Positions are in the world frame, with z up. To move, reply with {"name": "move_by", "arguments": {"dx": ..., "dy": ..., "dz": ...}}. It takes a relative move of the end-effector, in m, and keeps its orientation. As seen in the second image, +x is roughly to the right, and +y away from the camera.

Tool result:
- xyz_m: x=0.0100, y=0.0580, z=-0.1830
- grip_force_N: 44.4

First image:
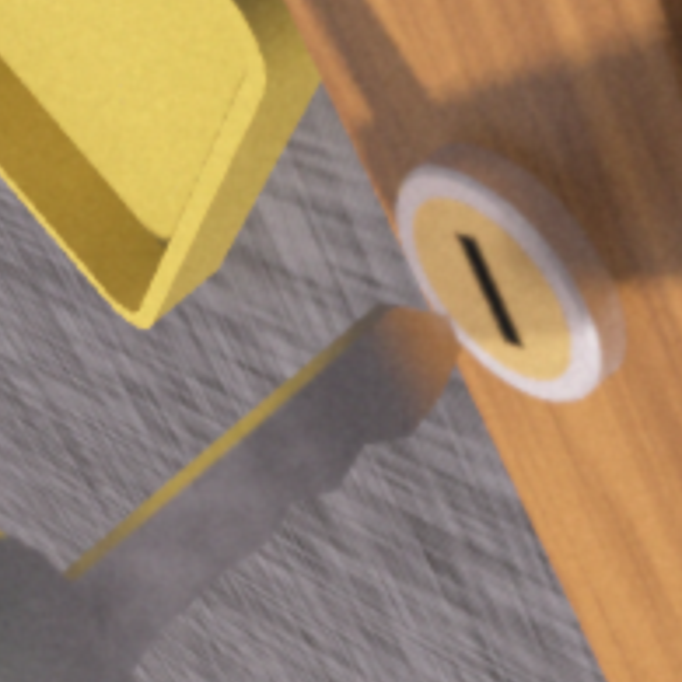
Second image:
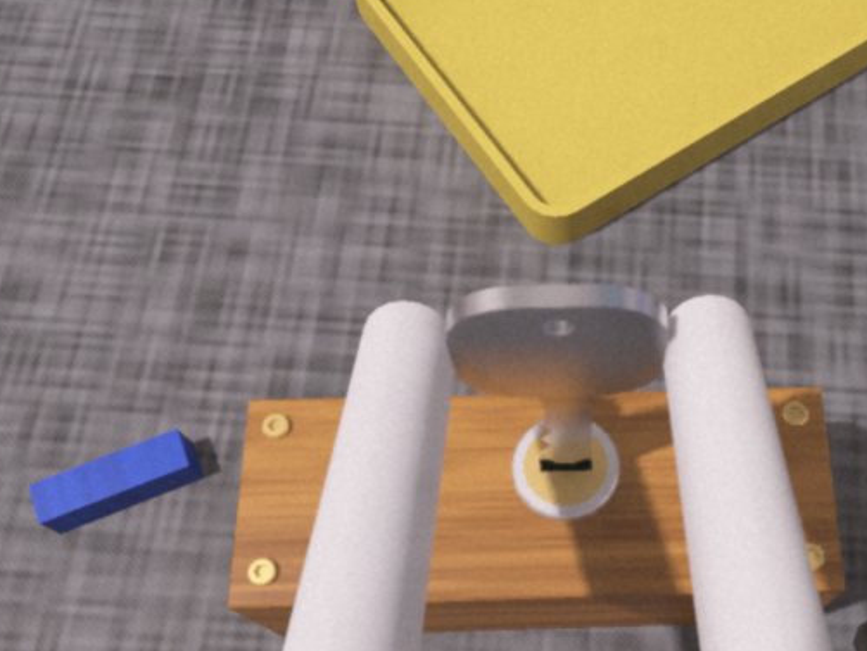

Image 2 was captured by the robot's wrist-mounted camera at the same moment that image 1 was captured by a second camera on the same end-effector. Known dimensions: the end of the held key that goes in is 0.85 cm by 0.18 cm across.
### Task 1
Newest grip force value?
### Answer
44.4 N
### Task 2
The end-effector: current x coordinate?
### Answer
0.0100 m
